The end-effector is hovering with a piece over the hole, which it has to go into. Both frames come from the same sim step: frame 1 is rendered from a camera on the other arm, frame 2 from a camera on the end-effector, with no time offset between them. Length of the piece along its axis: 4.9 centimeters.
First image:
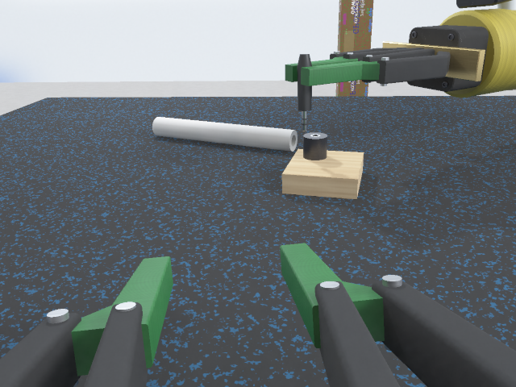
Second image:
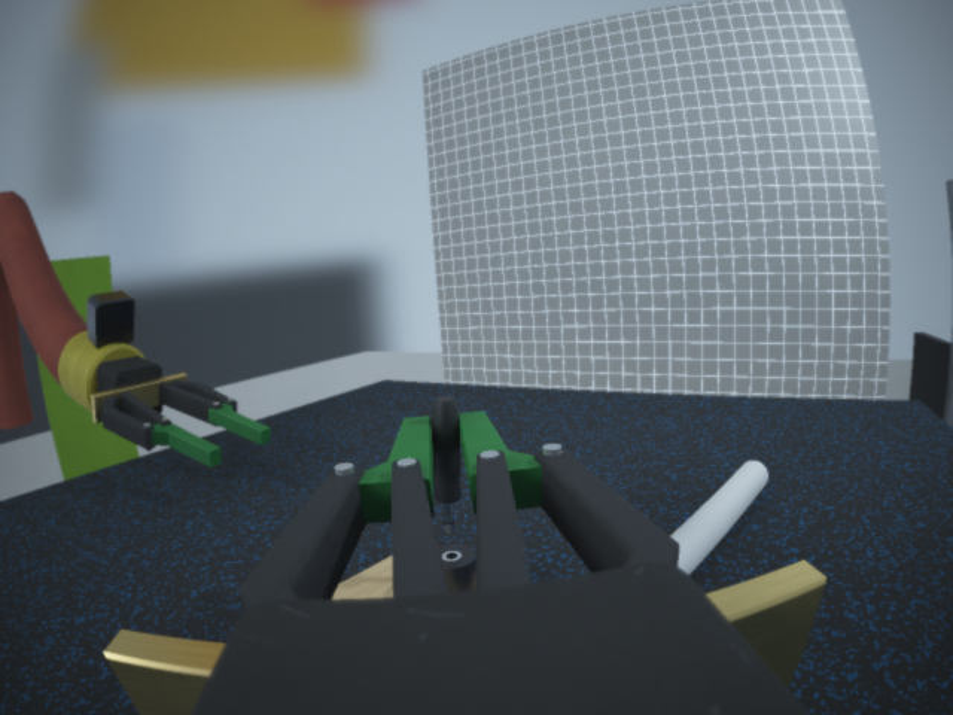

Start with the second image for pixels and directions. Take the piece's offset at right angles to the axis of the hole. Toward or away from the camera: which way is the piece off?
Away from the camera

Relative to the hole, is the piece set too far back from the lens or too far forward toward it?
Too far back from the lens, 8.9 mm.

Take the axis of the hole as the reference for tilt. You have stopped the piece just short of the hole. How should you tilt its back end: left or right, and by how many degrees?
Left, 3°

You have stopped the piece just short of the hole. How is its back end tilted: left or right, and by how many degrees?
Right, 3°

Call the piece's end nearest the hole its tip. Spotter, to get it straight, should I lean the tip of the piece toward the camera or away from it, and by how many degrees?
Toward the camera, 2°

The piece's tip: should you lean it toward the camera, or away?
toward
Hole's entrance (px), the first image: [315, 135]
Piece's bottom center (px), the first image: [304, 131]
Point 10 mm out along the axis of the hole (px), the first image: [315, 121]
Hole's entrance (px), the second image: [451, 555]
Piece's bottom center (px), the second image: [449, 532]
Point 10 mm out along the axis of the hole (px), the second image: [448, 531]
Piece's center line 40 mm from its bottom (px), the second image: [445, 426]
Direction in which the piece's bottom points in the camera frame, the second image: [0.01, 0.98, 0.18]
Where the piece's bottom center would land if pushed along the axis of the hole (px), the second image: [450, 542]
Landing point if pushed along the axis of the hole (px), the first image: [304, 137]

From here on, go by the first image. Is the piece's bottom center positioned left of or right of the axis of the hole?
Left
